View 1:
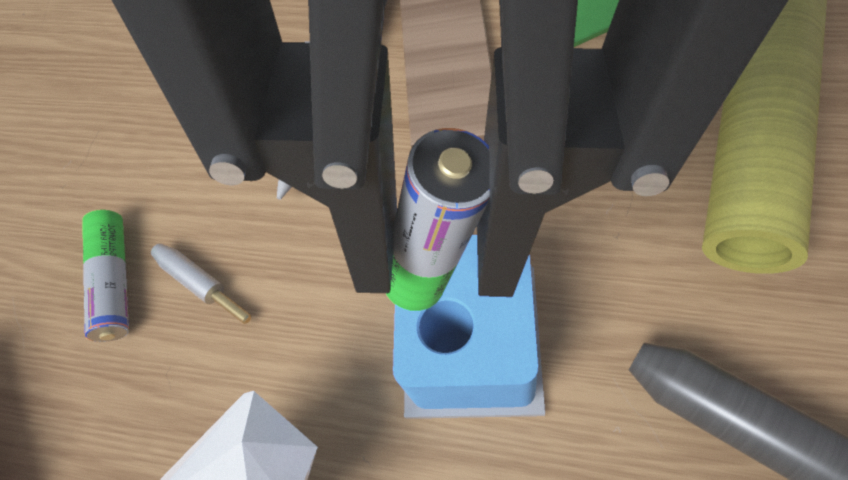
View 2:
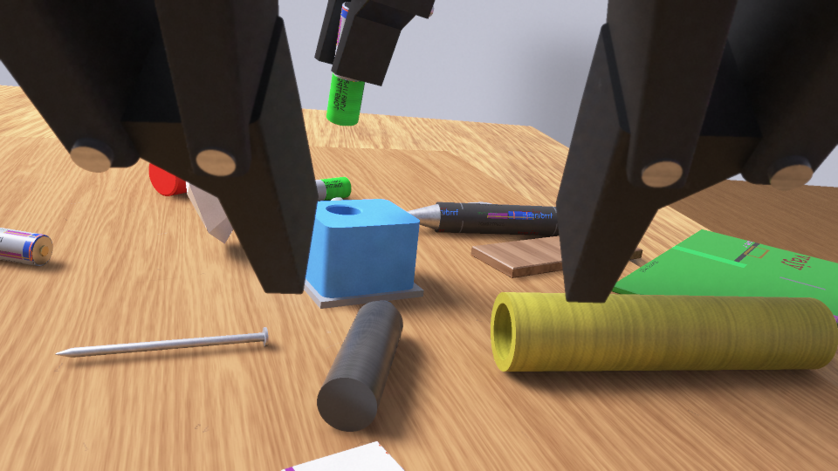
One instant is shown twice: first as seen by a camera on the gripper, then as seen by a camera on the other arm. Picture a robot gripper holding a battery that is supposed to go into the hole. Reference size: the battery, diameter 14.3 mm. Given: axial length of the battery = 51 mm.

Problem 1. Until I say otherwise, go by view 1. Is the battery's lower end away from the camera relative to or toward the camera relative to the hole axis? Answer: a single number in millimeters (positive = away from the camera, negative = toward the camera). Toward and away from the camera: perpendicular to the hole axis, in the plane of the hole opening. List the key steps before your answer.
View 1: bottom at (413, 281), hole at (445, 325)
View 2: bottom at (342, 119), hole at (344, 209)
Let g be the gap along the axis, d the offset away from view 1's camera, and s the offset to the right in view 1
s ≈ -3.4 mm
In view 1 it looks 11.7 mm out along the axis: 0.32 g + 0.95 d + 0.03 s = 11.7
In view 2 it looks 39.7 mm out along the axis: 0.96 g + 0.19 d - 0.2 s = 39.7
Solving: g = 40.9 mm, d = -1.4 mm
Answer: -1.4
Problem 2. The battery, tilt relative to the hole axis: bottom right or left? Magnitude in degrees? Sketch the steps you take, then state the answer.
Bottom at (413, 281)
50 mm back along its center line: (454, 165)
If it were straight, that would be at (362, 159)
The difference has a component of 83.4 px right
At about 6.54 px/mm, that's 83.4 / 6.54 = 12.8 mm
Its top leans asin(12.8 / 50) = 15° that way, so its bottom points left
Answer: left, 15°
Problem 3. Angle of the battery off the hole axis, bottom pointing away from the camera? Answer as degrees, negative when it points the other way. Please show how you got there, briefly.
Bottom at (413, 281)
50 mm back along its center line: (454, 165)
If it were straight, that would be at (362, 159)
The difference has a component of 31.3 px toward the camera
At about 5.46 px/mm, that's 31.3 / 5.46 = 5.7 mm
Its top leans asin(5.7 / 50) = 7° that way, so its bottom points away from the camera
Answer: 7
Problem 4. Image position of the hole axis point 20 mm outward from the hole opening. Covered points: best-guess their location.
(437, 301)
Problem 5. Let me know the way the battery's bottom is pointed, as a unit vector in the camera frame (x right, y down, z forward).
[-0.14, 0.41, 0.90]
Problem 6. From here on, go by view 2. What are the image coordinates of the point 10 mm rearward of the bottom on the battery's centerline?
(345, 98)
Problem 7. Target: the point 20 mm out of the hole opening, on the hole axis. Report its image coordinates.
(347, 167)
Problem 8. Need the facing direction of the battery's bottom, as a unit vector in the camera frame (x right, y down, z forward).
[-0.21, 0.82, 0.53]
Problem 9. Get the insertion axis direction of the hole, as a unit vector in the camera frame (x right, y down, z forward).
[-0.10, 0.95, 0.31]
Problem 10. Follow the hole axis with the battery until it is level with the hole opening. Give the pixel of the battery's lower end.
(336, 208)
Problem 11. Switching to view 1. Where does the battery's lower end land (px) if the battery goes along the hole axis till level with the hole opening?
(436, 335)
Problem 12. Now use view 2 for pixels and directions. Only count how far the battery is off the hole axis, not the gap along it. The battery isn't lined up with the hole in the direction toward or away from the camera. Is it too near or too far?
Too far
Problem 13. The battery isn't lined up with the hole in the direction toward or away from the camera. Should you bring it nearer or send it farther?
Nearer
